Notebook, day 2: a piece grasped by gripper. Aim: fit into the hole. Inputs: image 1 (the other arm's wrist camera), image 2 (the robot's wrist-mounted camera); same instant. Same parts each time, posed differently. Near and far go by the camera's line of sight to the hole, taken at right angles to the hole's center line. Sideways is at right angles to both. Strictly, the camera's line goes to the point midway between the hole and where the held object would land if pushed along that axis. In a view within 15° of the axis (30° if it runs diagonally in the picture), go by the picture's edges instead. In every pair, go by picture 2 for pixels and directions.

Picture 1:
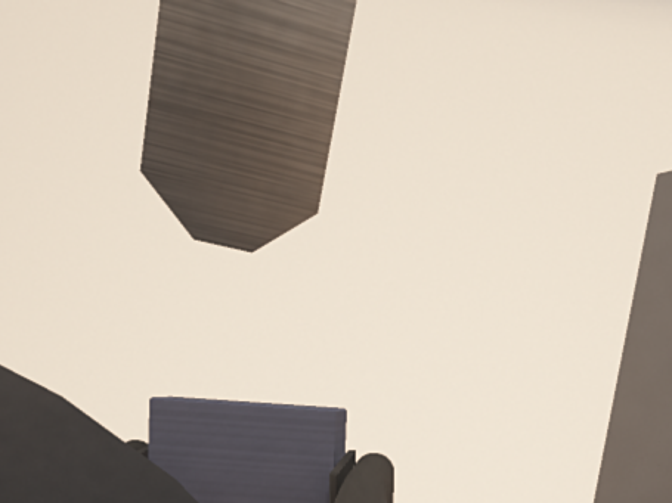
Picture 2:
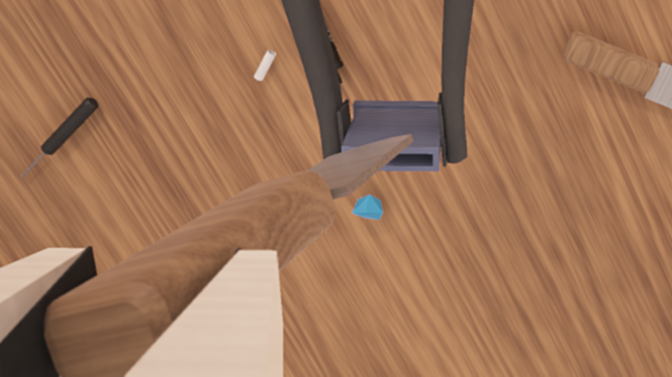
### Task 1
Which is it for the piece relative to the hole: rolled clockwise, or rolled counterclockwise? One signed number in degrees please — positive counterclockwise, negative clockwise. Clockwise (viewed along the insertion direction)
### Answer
19

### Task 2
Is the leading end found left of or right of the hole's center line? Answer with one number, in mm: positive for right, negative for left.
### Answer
-4.8

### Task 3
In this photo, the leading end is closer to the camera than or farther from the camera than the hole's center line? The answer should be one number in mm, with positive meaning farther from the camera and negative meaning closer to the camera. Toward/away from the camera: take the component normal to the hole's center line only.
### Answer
-16.2

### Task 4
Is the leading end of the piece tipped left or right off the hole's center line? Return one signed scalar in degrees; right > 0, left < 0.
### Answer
14

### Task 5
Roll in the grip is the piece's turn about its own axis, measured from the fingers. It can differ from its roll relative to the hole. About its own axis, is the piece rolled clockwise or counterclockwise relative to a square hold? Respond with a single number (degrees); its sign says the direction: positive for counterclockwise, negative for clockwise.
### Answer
18

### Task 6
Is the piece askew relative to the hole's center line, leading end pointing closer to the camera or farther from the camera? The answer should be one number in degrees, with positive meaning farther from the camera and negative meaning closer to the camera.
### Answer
8

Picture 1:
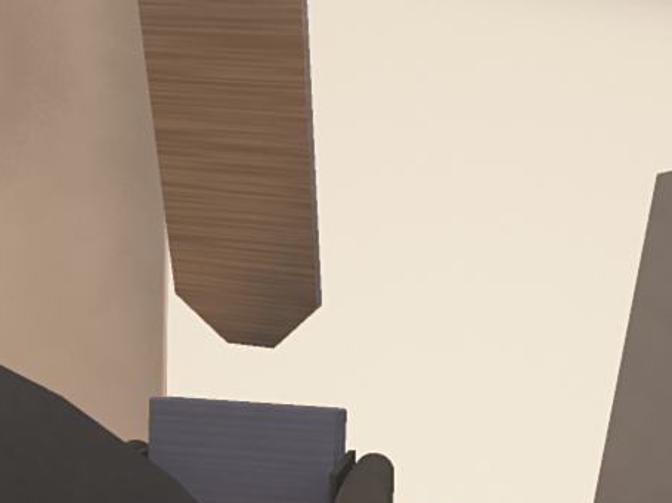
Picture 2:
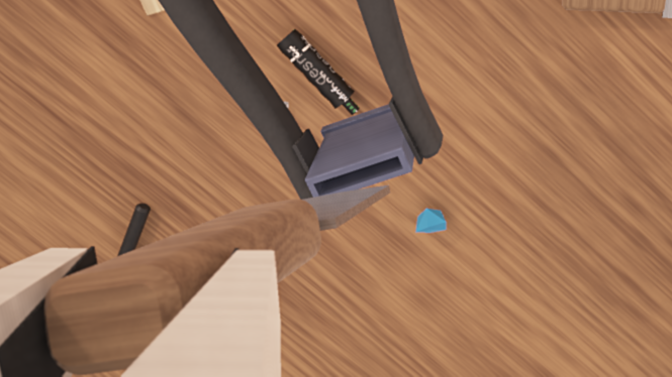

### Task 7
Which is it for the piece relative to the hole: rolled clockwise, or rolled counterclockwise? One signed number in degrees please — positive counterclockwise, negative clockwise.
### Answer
-8

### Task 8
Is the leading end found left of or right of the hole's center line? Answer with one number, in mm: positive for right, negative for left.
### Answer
0.1

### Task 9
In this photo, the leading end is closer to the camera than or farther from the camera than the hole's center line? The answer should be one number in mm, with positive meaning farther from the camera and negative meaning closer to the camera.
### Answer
0.1

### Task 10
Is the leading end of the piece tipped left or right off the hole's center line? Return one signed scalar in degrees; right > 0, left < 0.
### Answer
13

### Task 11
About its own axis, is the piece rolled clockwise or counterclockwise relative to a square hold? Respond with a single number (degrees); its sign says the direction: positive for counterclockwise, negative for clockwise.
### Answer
11

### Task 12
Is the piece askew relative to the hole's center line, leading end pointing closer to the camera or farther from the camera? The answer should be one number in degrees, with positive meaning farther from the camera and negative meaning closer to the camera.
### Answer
17

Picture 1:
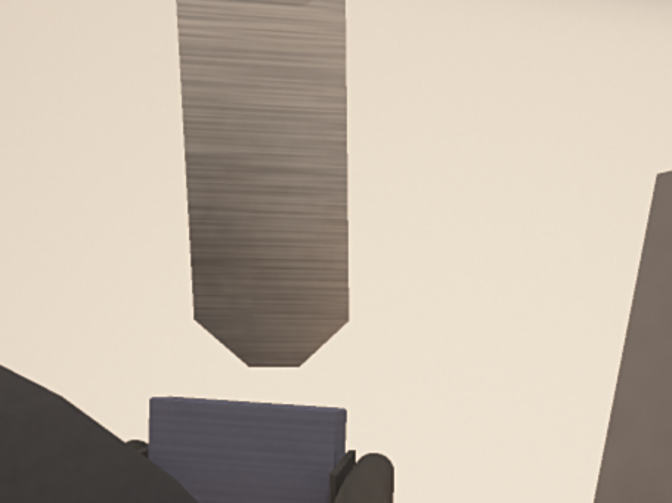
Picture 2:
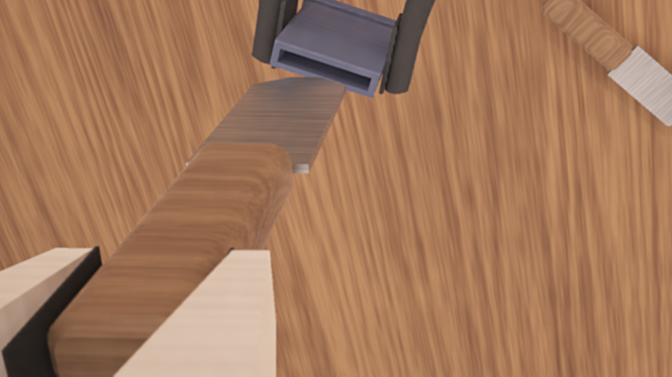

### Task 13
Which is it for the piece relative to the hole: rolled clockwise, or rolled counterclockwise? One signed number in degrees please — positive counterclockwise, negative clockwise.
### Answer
18

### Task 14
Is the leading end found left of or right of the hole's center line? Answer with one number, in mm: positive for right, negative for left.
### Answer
-3.3

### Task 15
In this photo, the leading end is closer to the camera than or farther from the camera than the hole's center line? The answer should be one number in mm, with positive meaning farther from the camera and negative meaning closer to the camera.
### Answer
2.2

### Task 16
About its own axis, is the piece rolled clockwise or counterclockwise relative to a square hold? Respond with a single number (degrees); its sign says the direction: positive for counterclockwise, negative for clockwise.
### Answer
0

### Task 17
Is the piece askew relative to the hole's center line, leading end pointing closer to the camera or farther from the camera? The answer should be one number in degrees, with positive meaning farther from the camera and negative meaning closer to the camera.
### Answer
7

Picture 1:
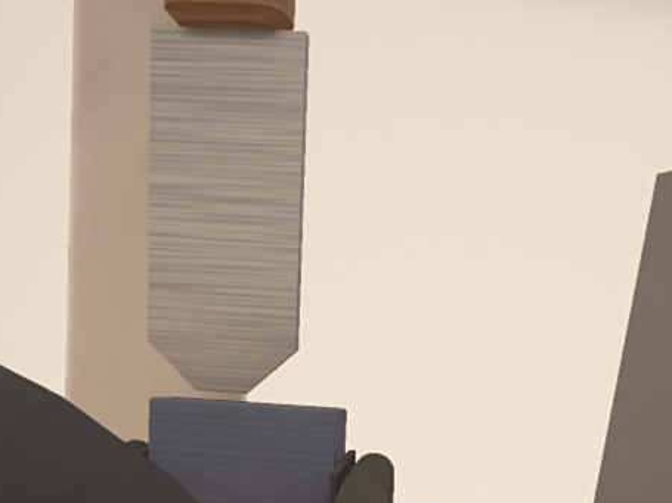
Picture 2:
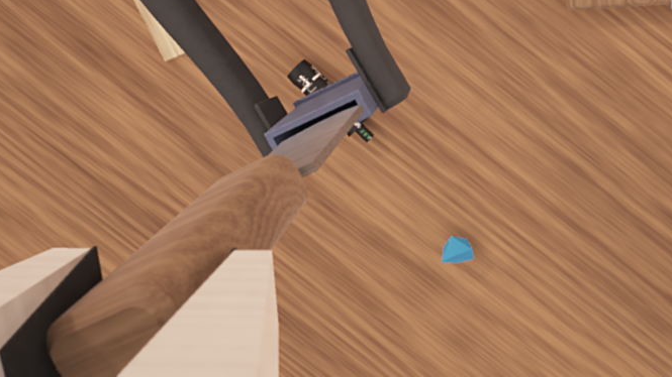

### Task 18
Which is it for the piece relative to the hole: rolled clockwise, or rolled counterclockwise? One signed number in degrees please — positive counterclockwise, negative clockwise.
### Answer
1

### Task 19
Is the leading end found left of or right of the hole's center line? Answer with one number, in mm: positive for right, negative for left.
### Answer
4.3

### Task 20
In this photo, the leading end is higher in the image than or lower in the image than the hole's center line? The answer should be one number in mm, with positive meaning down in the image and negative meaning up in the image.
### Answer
-2.4

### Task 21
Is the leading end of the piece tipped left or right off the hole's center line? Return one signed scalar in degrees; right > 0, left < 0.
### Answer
0

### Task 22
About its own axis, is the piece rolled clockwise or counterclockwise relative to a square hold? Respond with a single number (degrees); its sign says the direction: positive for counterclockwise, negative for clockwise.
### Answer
27

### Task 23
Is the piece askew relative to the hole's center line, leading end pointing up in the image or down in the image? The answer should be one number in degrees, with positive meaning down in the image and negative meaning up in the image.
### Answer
0
